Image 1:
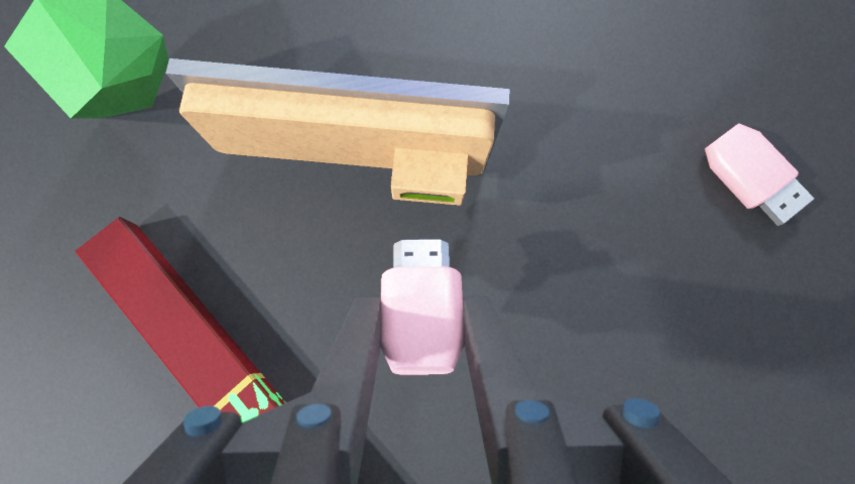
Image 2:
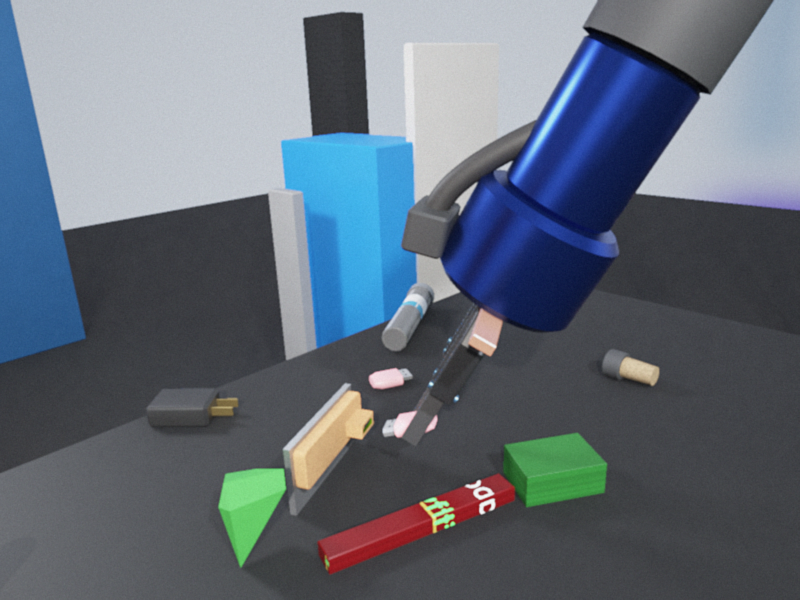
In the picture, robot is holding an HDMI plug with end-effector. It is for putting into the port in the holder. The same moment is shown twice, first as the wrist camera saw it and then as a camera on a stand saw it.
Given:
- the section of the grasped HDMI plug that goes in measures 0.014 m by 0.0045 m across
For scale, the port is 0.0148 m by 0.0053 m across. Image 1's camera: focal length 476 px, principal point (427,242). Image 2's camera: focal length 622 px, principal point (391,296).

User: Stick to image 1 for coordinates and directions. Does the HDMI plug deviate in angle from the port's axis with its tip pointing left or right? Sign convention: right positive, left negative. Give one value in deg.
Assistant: -5
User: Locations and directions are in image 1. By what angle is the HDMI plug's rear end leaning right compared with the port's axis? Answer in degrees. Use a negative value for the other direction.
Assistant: 5
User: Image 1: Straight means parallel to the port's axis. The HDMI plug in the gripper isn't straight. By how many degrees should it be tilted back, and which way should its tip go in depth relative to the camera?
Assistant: 17°, tip toward the camera
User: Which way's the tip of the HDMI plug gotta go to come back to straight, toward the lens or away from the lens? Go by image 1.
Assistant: Toward
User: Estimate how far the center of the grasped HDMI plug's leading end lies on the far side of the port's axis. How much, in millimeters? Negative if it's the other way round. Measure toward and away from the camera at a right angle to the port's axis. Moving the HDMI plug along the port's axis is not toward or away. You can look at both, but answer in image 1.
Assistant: -1
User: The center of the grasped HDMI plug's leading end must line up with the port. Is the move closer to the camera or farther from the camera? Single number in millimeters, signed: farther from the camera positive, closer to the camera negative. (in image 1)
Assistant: 1
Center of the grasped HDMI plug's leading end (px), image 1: (421,243)
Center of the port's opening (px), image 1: (427,196)
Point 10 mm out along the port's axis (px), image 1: (424,233)
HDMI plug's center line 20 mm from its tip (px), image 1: (422,316)
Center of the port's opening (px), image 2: (367,424)
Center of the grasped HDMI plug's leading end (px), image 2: (385,427)
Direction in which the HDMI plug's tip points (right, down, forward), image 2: [-0.91, 0.22, 0.35]
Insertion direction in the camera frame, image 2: [-0.93, -0.09, 0.35]
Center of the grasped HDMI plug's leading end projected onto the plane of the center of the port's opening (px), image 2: (367,424)
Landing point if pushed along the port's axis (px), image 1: (425,196)
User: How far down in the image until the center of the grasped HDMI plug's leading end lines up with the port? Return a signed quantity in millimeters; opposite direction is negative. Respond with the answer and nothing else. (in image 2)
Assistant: 0
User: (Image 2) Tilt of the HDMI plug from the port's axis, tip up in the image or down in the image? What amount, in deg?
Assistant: 17° down
